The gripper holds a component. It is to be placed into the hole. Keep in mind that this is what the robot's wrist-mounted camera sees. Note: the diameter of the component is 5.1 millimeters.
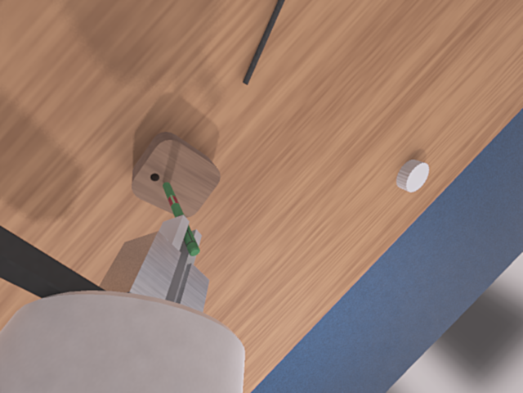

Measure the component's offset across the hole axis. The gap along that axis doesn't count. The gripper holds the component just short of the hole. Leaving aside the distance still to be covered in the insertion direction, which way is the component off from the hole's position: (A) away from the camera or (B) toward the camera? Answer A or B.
A
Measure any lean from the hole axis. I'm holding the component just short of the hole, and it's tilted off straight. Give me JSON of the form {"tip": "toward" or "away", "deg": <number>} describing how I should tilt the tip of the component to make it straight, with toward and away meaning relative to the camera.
{"tip": "away", "deg": 6}
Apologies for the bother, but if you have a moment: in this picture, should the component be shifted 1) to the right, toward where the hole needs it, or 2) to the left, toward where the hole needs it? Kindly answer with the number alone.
2
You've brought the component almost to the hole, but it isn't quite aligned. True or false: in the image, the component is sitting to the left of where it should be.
False
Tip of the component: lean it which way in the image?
Right
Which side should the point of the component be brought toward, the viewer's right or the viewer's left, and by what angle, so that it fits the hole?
The viewer's right, 4°
